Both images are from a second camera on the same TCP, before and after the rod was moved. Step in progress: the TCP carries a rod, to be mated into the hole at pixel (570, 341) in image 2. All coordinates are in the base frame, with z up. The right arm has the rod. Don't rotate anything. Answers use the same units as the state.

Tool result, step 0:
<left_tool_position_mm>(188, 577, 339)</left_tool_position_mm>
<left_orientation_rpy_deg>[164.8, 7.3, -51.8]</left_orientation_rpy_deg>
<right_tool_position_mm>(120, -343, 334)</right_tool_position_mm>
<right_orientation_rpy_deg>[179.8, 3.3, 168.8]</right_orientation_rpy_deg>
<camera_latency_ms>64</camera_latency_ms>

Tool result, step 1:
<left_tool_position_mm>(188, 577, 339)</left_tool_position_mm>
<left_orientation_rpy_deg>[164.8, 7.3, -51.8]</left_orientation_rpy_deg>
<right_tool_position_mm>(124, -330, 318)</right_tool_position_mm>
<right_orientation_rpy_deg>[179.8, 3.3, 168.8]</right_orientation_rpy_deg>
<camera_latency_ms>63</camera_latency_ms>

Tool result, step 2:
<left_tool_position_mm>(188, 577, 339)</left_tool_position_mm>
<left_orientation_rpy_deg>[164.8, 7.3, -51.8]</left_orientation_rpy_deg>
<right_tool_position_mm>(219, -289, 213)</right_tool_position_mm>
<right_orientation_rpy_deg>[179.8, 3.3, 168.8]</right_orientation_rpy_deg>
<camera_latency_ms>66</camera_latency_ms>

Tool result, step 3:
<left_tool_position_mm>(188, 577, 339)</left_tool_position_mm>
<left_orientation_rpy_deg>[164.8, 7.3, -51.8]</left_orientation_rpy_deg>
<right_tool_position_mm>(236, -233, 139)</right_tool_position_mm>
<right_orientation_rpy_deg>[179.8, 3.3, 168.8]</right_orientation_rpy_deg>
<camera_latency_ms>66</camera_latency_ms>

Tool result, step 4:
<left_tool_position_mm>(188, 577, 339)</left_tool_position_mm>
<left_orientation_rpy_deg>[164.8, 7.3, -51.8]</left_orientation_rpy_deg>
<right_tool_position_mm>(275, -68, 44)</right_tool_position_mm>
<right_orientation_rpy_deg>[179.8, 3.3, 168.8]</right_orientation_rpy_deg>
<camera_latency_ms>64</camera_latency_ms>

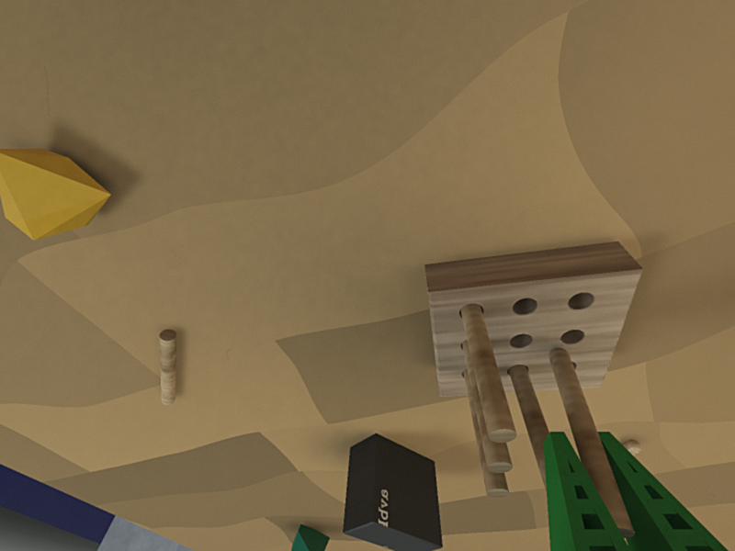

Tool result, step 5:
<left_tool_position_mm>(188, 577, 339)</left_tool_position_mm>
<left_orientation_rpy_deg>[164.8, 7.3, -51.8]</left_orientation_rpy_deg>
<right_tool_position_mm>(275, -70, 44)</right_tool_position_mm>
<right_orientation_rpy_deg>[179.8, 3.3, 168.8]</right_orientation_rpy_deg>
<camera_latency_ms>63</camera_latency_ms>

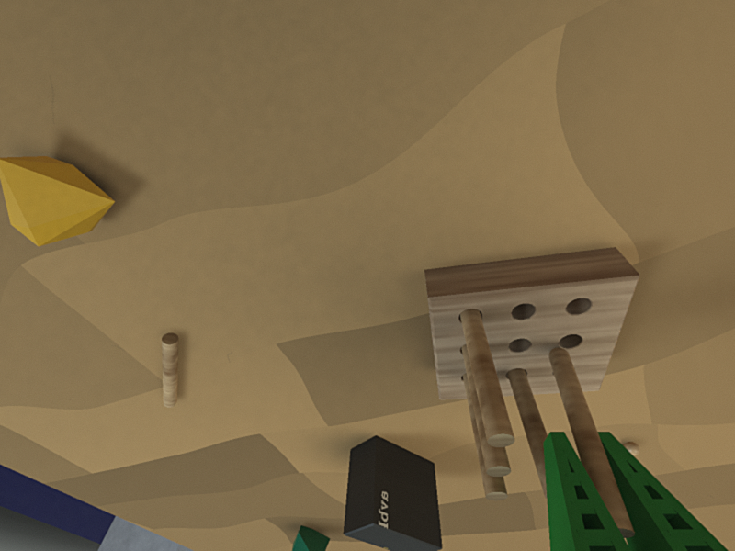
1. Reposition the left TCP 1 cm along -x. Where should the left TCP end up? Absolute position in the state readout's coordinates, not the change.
(178, 577, 339)

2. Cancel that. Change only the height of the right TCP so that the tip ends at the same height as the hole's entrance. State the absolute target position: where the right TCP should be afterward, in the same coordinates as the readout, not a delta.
(275, -70, 44)
